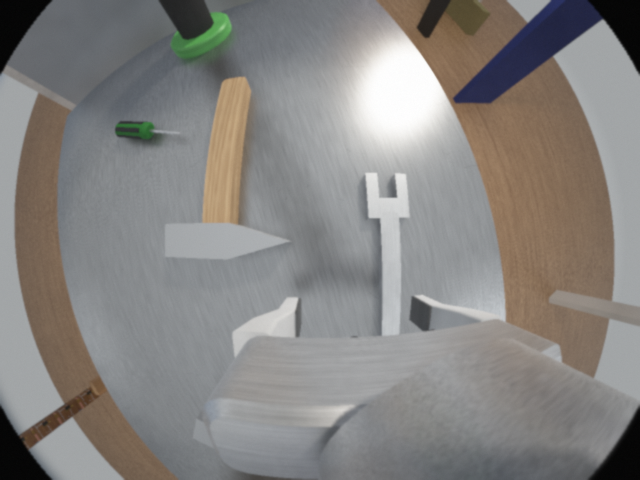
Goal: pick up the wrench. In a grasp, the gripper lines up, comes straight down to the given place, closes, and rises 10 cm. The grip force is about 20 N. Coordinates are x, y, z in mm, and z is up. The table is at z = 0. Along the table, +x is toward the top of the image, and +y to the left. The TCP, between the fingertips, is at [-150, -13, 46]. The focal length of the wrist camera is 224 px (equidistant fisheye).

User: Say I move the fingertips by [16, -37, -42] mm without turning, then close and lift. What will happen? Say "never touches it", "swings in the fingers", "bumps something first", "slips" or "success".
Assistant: success

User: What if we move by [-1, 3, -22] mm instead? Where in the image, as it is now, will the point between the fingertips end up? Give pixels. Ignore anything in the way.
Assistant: [349, 303]
